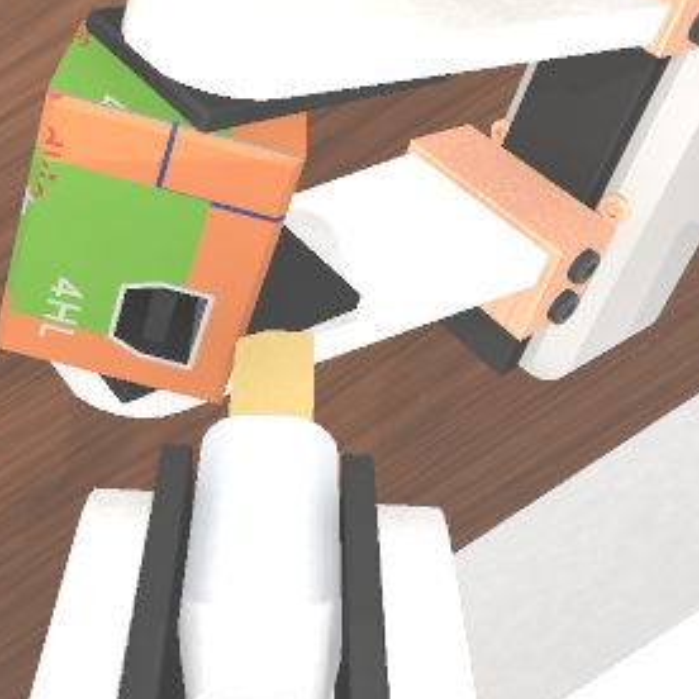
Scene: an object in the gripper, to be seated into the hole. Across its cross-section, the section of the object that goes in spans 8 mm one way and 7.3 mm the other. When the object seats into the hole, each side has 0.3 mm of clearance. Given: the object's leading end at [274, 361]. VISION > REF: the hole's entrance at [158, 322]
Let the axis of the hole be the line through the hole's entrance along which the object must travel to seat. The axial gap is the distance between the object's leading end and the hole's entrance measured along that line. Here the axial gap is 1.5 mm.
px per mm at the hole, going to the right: 10.3
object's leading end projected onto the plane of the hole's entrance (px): [275, 350]
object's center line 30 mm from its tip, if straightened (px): [258, 659]
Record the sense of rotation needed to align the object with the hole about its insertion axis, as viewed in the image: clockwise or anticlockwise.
clockwise
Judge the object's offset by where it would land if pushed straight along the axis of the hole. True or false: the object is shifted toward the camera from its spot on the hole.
False
